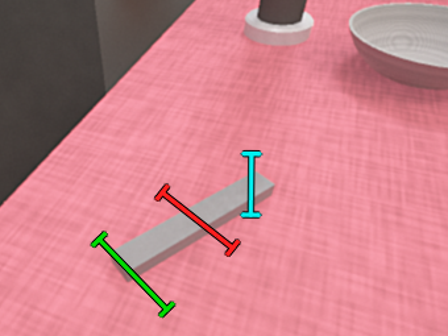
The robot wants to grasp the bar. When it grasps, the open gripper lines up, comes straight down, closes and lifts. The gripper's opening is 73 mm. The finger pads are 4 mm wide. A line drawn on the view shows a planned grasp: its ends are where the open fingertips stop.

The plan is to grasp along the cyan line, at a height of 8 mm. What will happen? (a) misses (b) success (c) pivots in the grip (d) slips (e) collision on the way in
d
